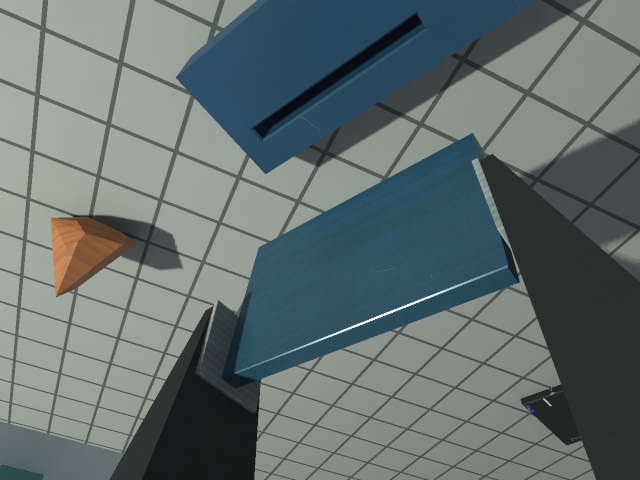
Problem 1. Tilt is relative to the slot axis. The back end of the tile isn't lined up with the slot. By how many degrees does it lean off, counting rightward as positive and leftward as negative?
-2°
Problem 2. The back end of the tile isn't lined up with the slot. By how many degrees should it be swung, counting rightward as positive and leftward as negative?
+2°
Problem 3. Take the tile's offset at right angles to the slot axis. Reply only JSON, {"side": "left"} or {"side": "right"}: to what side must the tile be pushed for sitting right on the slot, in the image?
{"side": "left"}
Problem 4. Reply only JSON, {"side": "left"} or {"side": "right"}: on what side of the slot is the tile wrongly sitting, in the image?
{"side": "right"}
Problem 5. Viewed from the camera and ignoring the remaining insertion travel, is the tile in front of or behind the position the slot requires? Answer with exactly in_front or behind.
behind
